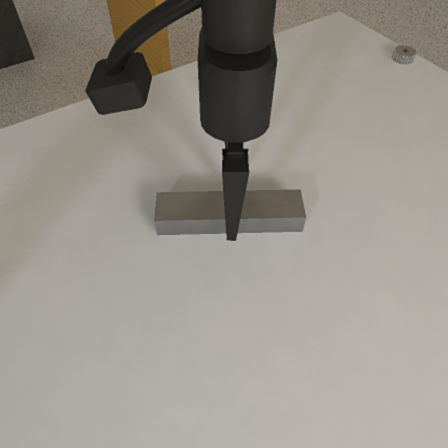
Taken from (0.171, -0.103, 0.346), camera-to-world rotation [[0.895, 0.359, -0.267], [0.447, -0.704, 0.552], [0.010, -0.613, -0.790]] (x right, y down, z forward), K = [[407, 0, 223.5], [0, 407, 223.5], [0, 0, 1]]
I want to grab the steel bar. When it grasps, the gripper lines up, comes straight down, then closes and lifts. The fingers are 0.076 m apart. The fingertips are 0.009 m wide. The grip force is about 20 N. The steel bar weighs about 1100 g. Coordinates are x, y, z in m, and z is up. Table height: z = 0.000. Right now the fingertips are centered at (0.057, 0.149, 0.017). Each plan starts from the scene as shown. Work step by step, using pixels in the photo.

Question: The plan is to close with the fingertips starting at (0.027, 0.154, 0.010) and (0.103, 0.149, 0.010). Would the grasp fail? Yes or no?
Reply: Open fingertips: (208, 199) and (270, 227)
Their height above the table: 0.010 m
Way in: a finger hits the steel bar at (205, 193).
Answer: Yes

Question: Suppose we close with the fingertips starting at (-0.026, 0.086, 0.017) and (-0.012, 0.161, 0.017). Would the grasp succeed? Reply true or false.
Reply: Open fingertips: (131, 221) and (180, 179)
Their height above the table: 0.017 m
Way in: clear.
The fingers overlap it by 0.007 m from their tips.
They meet a corner or a slope.
That's too steep for friction to hold.
Answer: false
